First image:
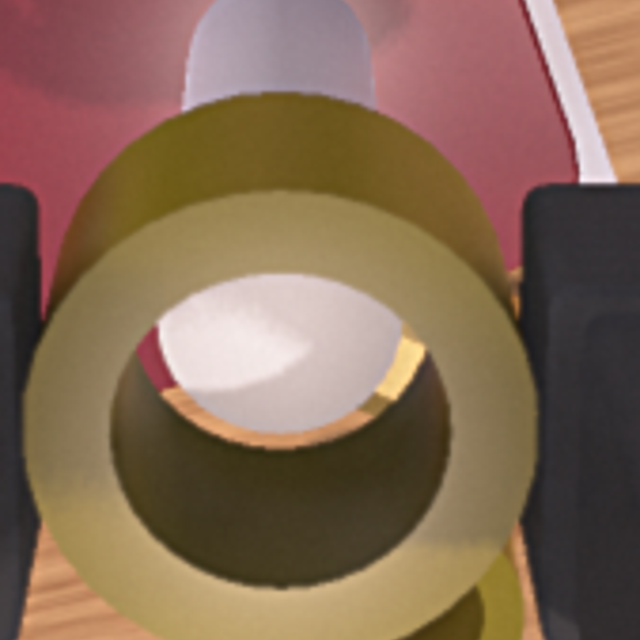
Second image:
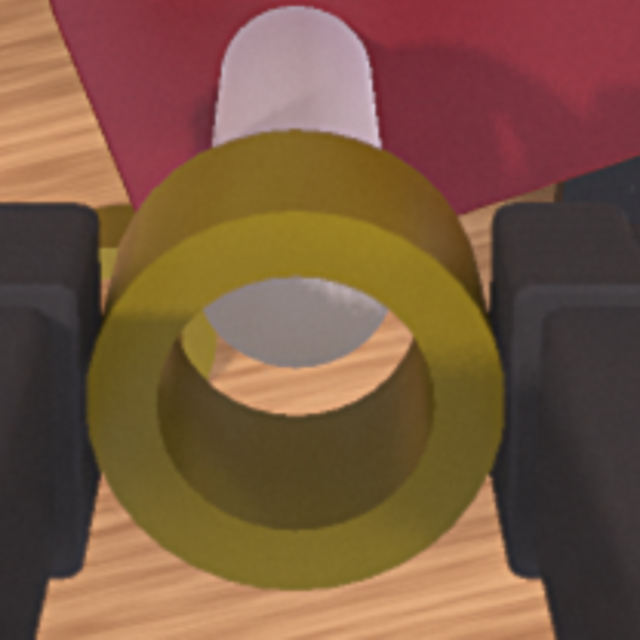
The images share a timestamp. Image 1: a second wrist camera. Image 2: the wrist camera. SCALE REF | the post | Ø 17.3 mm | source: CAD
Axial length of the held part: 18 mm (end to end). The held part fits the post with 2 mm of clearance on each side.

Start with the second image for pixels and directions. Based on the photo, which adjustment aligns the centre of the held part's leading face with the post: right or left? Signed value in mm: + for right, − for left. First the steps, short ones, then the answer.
Leading end at (295, 302), post at (296, 277)
Gap along the axis ≈ 1.5 mm
Pushed straight on, it lands at (295, 295)
Its miss has a component of 0.3 px left
Scale that way ≈ 11.57 px/mm
Offset = 0.3 / 11.57 = 0.0 mm
Answer: 0.0

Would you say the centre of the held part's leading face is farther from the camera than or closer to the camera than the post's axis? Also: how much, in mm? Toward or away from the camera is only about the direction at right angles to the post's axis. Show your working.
The second image: leading end at (295, 302), post at (296, 277)
The first image: leading end at (280, 307), post at (280, 320)
Let g be the gap along the axis, d the offset away from the second image's camera, and s the offset to the right in the second image
s ≈ 0.0 mm
In the second image it looks 2.2 mm out along the axis: 0.41 g + 0.91 d = 2.2
In the first image it looks -0.9 mm out along the axis: 0.43 g - 0.9 d = -0.9
Solving: g = 1.5 mm, d = 1.7 mm
Answer: farther, 1.7 mm
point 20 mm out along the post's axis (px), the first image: (280, 463)
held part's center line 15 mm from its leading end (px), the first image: (280, 410)
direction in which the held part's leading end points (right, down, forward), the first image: [0.00, -0.22, 0.98]
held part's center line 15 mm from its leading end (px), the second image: (295, 386)
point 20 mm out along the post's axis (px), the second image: (296, 388)
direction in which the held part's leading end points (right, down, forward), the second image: [0.00, -0.23, 0.97]
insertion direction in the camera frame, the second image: [0.00, -0.22, 0.97]
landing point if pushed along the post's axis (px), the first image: (280, 298)
